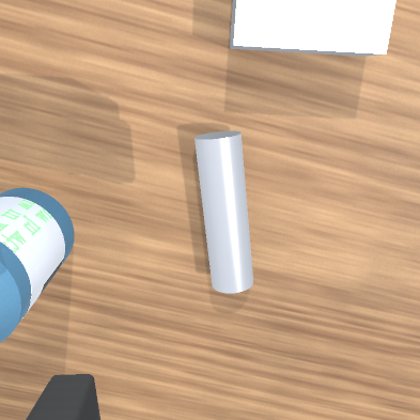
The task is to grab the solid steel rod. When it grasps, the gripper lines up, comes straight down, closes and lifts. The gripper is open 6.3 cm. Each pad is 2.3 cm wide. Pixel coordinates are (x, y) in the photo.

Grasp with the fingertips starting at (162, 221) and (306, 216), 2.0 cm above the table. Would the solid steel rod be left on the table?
Yes.
